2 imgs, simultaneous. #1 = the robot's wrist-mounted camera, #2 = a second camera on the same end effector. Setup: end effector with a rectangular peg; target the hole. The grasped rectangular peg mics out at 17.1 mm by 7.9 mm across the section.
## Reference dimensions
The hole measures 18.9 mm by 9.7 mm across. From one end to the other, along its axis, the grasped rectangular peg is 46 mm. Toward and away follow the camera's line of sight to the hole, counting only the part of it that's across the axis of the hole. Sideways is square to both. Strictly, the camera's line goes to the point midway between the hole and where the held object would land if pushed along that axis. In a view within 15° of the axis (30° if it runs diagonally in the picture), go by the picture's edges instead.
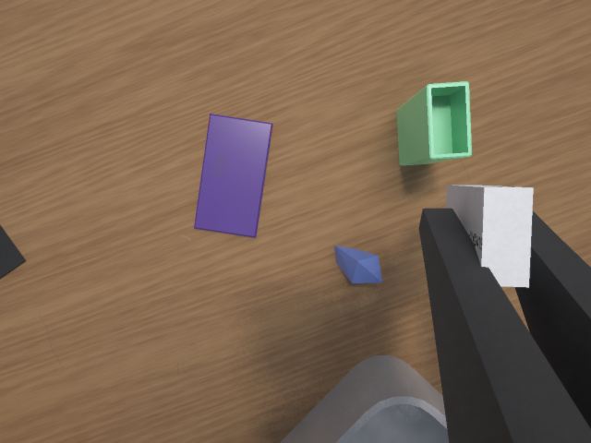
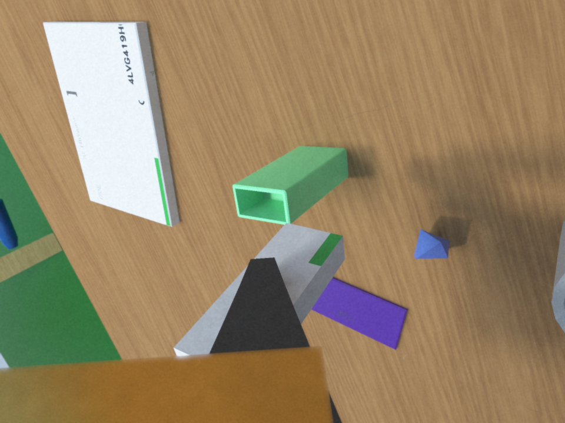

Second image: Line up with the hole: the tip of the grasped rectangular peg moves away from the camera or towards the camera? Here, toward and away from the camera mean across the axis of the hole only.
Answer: Away

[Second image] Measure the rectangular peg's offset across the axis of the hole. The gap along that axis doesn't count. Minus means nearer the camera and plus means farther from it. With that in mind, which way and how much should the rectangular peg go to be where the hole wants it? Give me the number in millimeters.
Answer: +19.7 mm

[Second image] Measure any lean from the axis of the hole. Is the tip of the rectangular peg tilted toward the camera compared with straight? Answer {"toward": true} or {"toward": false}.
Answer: {"toward": true}

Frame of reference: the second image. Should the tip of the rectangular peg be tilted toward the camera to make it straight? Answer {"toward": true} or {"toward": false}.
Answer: {"toward": false}
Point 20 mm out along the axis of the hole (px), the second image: x=220, y=231
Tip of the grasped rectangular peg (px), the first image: x=461, y=217

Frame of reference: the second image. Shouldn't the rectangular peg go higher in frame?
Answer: Yes

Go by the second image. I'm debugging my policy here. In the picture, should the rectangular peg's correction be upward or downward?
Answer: Upward
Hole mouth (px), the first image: x=449, y=120
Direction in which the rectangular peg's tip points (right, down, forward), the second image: [0.51, -0.54, 0.67]

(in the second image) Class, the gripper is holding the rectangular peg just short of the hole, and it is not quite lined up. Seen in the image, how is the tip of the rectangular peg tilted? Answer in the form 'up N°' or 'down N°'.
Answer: up 7°
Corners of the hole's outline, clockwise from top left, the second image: x=234, y=188, x=282, y=194, x=286, y=222, x=239, y=214
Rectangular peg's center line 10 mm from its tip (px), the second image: x=297, y=263

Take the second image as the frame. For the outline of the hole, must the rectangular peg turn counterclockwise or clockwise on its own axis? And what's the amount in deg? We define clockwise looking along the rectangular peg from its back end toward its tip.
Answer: 4° counterclockwise

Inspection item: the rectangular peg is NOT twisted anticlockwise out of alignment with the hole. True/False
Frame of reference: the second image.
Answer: True
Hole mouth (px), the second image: x=260, y=204
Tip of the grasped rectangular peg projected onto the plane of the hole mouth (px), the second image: x=335, y=221
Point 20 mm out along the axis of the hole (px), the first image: x=474, y=109
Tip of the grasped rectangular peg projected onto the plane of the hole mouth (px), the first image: x=447, y=214
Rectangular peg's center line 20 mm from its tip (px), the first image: x=476, y=224
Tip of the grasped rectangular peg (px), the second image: x=315, y=240
